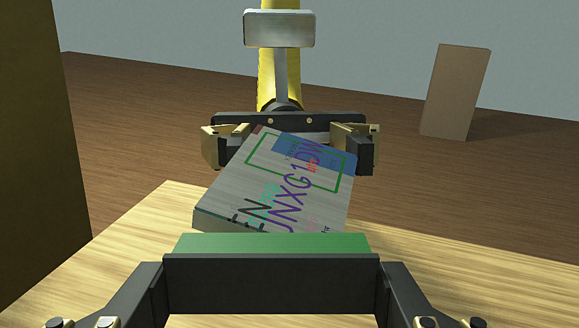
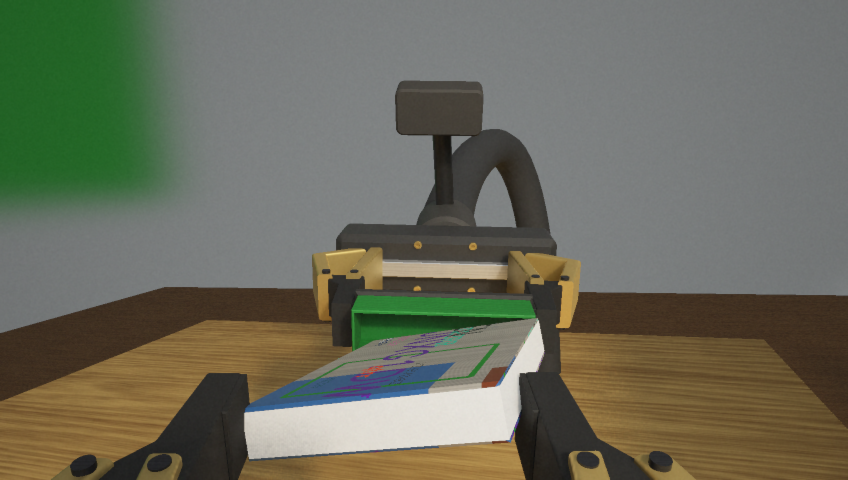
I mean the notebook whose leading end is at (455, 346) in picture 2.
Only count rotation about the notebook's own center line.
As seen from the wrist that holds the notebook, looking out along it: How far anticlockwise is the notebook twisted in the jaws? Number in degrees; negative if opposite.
+10.9
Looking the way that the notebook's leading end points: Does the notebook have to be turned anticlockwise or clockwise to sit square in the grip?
Clockwise
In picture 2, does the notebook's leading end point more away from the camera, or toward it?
Away
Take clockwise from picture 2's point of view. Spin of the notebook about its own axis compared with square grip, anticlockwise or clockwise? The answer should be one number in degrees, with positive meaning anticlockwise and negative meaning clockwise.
+10.9
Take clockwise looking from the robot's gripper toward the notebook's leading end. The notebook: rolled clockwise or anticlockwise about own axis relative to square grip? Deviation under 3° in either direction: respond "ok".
Anticlockwise
